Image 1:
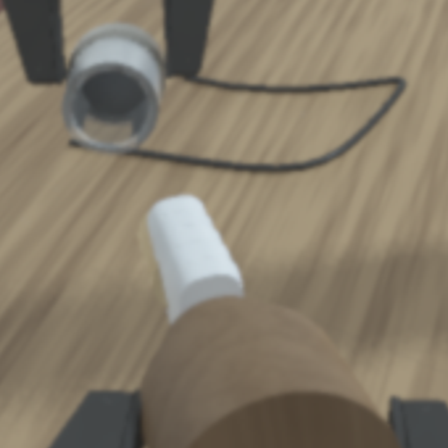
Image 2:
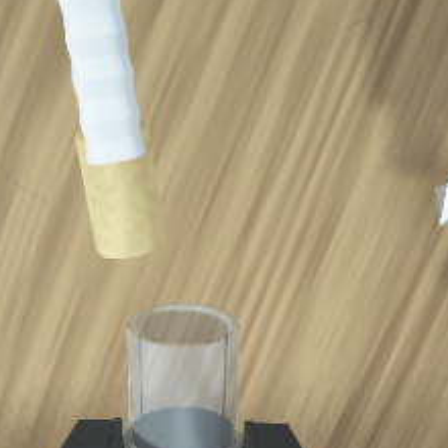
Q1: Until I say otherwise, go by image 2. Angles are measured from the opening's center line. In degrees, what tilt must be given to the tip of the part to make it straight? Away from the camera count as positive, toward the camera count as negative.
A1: -1.9°
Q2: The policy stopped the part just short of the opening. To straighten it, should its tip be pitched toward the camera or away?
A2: Its tip should be pitched toward the camera.
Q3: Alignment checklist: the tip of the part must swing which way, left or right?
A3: left
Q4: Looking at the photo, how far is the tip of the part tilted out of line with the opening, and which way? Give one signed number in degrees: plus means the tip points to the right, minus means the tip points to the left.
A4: 8.7°
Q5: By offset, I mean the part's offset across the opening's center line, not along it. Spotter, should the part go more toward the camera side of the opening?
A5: Yes
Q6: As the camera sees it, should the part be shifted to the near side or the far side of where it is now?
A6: the near side
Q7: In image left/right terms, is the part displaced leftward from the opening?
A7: Yes
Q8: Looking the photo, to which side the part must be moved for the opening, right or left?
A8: Right
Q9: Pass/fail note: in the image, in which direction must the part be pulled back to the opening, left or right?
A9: Right
